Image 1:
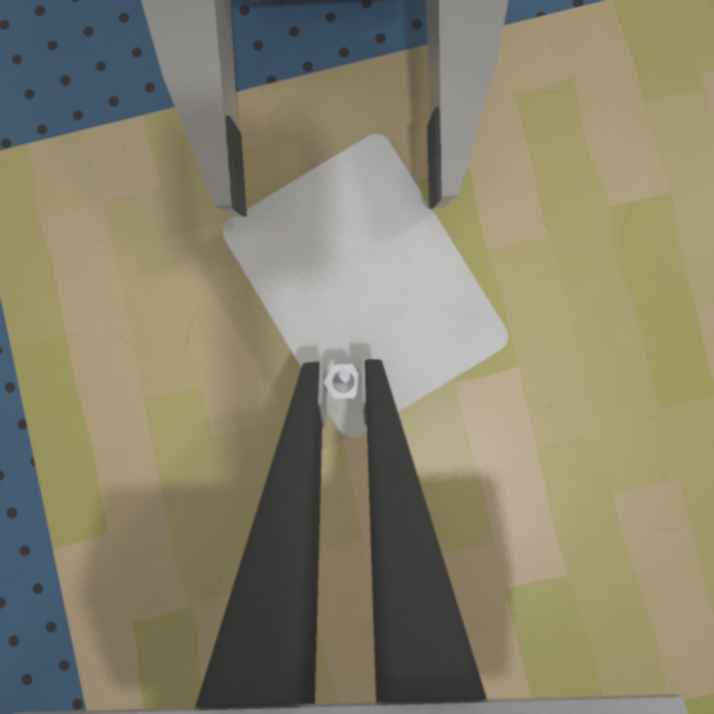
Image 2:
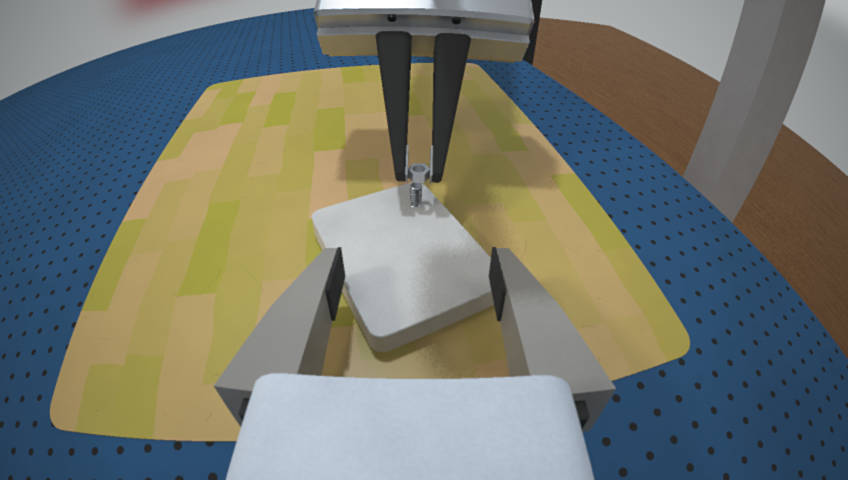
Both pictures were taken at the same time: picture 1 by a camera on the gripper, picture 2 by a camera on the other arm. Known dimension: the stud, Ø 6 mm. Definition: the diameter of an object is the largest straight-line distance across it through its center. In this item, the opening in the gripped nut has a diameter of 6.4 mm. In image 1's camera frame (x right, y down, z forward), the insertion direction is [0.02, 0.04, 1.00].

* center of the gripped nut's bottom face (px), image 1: (344, 381)
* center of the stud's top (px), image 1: (348, 373)
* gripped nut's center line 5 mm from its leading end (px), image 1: (343, 381)
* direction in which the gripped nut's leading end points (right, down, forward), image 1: [0.02, 0.04, 1.00]
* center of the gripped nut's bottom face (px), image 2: (418, 177)
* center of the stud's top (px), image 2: (416, 185)
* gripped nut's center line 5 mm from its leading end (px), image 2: (418, 168)
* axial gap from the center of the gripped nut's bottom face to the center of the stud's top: 3.1 mm
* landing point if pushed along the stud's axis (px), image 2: (418, 182)
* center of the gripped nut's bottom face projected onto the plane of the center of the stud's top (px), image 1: (344, 381)
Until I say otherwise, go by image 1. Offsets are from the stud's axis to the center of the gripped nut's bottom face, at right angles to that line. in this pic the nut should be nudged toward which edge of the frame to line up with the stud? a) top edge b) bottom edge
a
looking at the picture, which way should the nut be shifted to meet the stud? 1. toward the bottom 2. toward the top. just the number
2
